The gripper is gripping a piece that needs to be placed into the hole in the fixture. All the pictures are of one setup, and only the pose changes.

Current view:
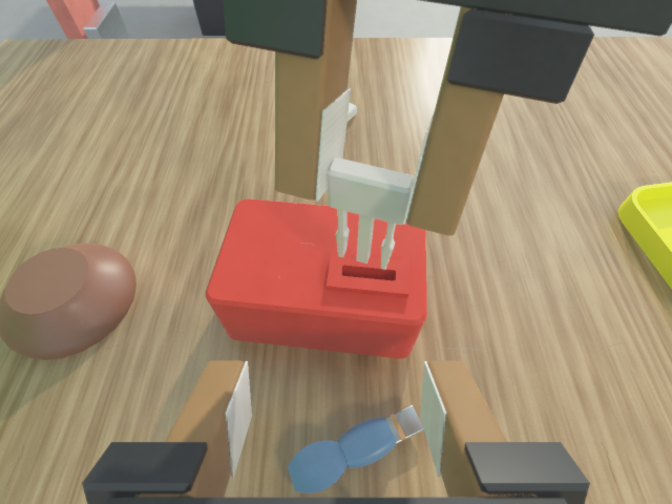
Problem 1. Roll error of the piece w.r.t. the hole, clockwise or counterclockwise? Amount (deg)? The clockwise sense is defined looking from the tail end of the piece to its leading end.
Clockwise, 12 deg
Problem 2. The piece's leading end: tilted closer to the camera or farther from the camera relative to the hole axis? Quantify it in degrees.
Farther, 2 deg
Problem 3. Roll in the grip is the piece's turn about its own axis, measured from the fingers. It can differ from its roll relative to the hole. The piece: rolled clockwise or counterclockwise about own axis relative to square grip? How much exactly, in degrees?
0 deg
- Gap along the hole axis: 9.8 mm

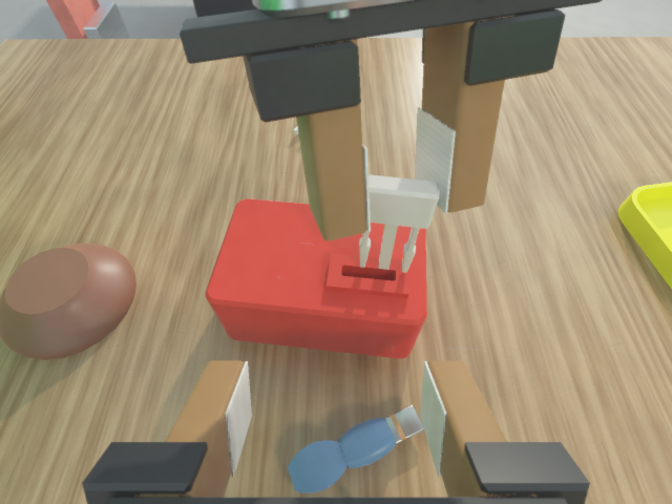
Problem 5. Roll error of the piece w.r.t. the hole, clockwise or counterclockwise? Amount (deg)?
Clockwise, 2 deg
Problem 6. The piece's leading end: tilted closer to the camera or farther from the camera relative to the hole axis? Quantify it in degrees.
0 deg
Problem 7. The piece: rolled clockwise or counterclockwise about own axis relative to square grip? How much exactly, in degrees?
Clockwise, 24 deg
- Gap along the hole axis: 1.7 mm

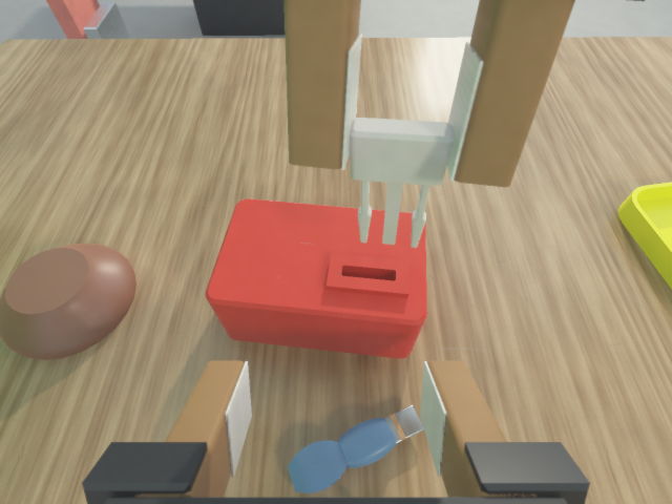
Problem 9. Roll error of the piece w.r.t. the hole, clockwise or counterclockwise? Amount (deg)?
Clockwise, 2 deg
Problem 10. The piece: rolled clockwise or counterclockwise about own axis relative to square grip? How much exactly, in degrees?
0 deg
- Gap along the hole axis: 27.3 mm
